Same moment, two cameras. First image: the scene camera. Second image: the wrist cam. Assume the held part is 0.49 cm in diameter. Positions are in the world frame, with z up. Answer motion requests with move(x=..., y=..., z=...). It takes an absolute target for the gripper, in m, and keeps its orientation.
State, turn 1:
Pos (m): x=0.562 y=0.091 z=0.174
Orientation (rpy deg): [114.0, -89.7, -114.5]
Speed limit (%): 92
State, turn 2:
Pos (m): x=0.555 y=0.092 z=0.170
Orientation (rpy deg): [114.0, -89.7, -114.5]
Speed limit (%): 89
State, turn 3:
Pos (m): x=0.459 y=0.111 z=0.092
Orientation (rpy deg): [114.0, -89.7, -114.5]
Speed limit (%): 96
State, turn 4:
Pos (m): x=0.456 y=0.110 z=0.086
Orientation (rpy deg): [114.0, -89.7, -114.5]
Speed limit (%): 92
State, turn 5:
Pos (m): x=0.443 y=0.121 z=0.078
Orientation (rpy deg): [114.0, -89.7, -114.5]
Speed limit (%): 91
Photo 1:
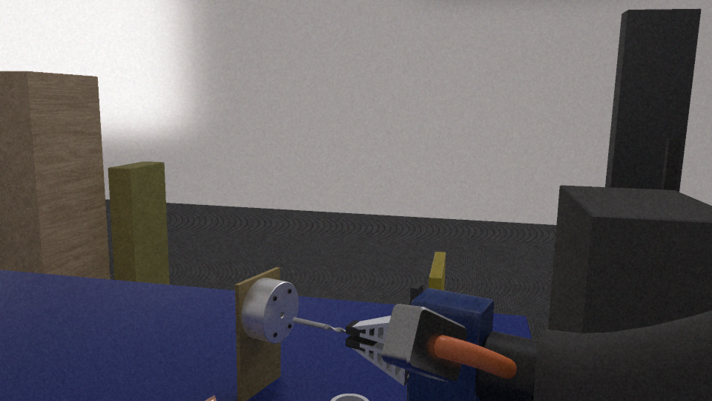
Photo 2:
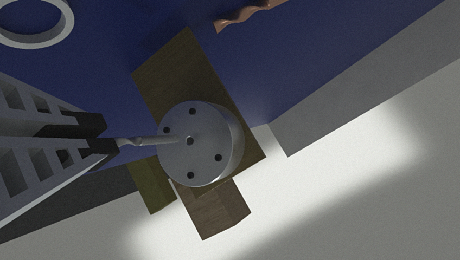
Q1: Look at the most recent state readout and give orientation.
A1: [114.0, -89.7, -114.5]
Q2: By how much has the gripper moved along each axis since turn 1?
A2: x=-0.119 y=0.030 z=-0.096
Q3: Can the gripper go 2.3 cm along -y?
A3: move(x=0.443, y=0.098, z=0.078)
